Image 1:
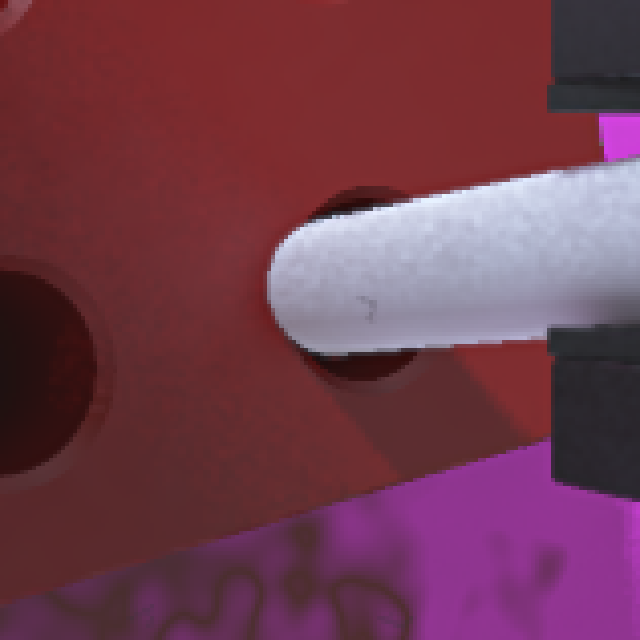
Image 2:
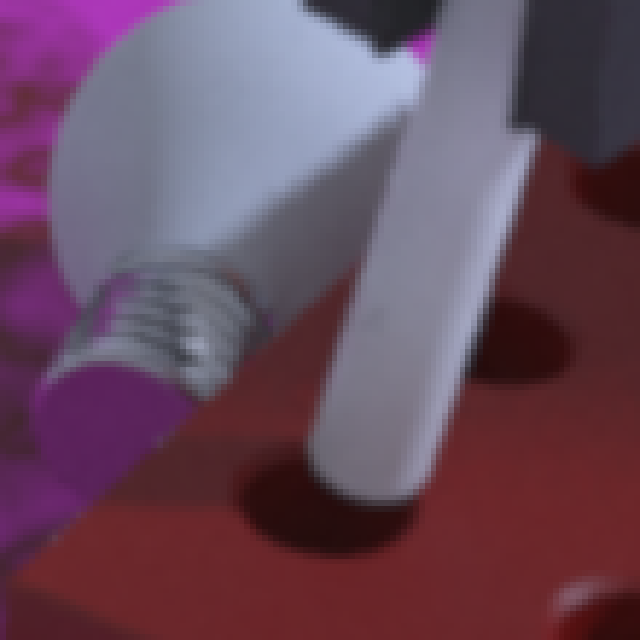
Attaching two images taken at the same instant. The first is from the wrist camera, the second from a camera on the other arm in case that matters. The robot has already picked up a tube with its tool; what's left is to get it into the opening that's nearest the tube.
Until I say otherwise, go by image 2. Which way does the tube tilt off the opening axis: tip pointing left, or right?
Left
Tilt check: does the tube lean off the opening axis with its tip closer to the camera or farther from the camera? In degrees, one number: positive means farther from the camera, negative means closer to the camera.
-3
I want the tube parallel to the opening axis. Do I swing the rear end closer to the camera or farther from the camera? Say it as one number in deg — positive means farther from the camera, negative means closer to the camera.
-3
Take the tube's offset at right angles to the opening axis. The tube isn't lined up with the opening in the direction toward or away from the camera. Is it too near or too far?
Too far
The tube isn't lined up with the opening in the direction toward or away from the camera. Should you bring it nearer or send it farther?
Nearer
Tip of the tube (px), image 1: [324, 287]
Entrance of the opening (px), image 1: [373, 290]
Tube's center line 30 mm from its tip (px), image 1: [573, 252]
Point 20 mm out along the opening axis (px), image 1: [567, 299]
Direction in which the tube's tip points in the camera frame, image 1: [-0.54, 0.09, 0.84]
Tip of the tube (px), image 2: [366, 467]
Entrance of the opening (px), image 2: [324, 498]
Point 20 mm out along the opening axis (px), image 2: [354, 264]
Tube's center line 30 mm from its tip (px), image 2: [477, 110]
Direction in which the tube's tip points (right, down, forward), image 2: [-0.27, 0.77, 0.58]
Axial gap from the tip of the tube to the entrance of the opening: 0.7 mm
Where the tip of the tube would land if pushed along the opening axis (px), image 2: [364, 475]
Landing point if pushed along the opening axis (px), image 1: [318, 287]
